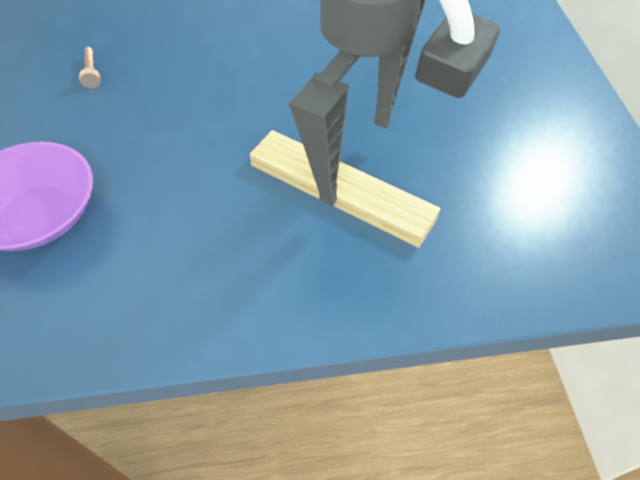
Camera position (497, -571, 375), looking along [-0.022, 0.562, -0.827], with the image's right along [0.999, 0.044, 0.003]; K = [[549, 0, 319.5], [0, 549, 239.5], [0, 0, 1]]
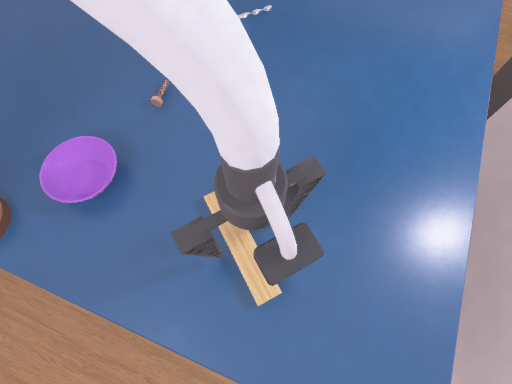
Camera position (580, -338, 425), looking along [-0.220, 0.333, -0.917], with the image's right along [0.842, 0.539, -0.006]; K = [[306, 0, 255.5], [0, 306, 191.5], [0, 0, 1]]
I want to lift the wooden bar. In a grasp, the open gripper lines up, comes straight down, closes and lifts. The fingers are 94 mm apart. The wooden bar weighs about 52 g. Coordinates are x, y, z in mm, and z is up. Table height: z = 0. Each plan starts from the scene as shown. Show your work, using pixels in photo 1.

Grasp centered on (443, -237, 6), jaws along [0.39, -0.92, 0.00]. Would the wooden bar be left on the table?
Open fingertips: (260, 127) and (292, 200)
Their height above the table: 6 mm
Way in: clear.
The fingers overlap it by 9 mm from their tips.
They meet a corner or a slope.
That's too steep for friction to hold.
Answer: Yes.

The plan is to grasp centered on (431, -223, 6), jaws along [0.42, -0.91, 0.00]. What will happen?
Open fingertips: (247, 116) and (280, 186)
Their height above the table: 6 mm
Way in: clear.
The fingers overlap it by 9 mm from their tips.
They meet a corner or a slope.
That's too steep for friction to hold.
Answer: It slips out as the fingers close.
